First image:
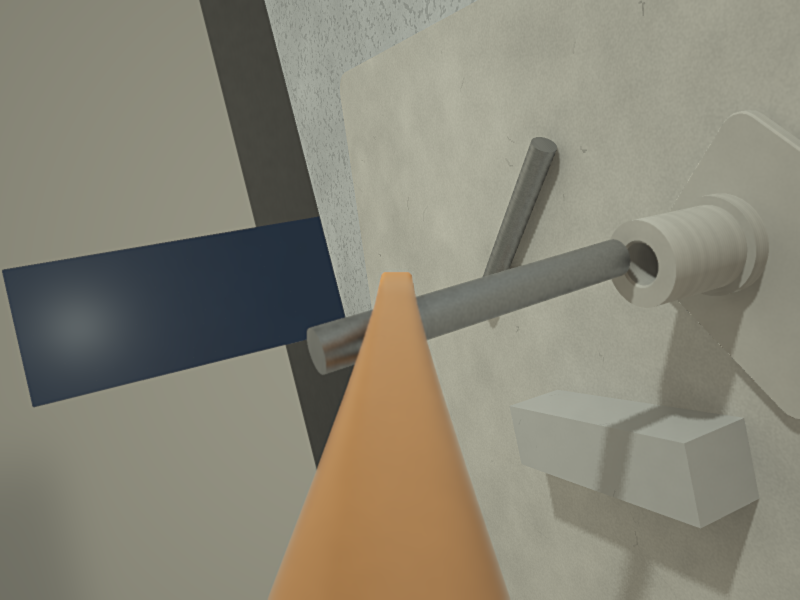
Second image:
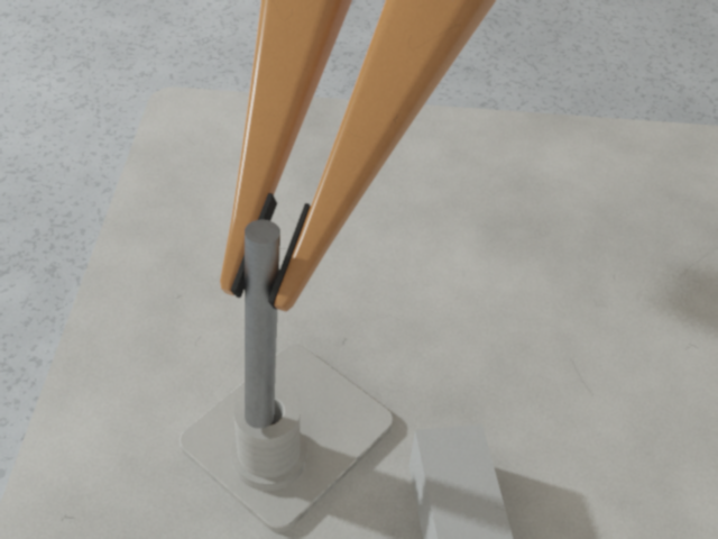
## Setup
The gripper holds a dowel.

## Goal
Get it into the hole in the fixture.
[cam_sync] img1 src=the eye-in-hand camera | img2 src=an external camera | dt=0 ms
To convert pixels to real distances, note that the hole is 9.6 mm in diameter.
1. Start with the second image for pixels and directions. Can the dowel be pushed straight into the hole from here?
No. Swing the dowel's tail end 2.6 degrees to the left and 2.1 degrees toward the viewer, pivoting on its tip. Move the dowel 2.3 mm to the right and 3.7 mm away from the viewer. Then slide it straight in.
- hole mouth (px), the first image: (639, 264)
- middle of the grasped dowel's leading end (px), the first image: (615, 257)
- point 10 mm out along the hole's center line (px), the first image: (604, 273)
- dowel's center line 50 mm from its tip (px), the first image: (422, 318)
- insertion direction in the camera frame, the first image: [0.89, -0.21, 0.39]
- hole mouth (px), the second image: (267, 410)
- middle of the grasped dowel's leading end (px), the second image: (259, 416)
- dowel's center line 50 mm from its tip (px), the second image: (261, 295)
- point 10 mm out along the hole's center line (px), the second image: (266, 390)
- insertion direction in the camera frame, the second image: [-0.05, 0.69, 0.73]
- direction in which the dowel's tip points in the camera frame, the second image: [-0.09, 0.71, 0.69]
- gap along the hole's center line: 2.8 mm
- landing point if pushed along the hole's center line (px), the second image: (259, 421)
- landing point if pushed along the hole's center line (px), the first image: (624, 255)
